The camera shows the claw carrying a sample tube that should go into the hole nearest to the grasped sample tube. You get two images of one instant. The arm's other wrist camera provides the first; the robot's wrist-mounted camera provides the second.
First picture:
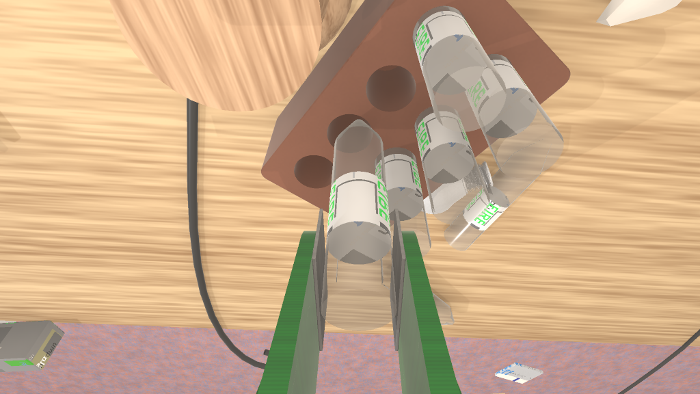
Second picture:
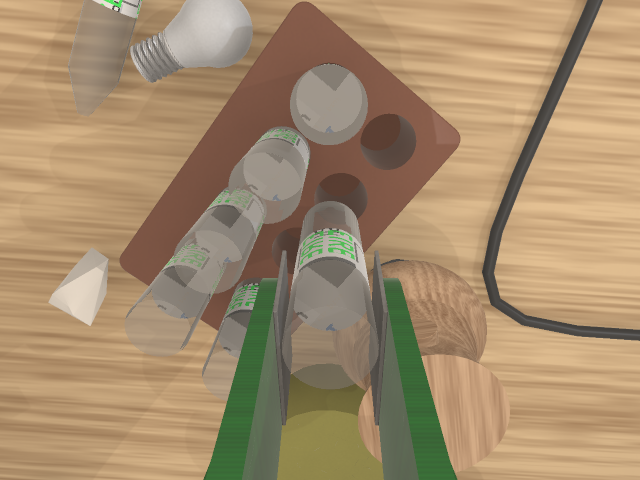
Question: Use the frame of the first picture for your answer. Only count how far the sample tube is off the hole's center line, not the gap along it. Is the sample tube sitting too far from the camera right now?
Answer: No
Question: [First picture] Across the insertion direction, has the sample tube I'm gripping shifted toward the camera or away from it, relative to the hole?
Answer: It has shifted toward the camera.
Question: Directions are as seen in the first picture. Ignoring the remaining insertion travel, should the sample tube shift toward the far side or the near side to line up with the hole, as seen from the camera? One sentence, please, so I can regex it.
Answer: It should shift toward the far side.
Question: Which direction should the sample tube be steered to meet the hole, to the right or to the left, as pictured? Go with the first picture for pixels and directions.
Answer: It should be steered to the left.
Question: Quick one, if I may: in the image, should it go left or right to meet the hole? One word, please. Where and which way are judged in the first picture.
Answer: left
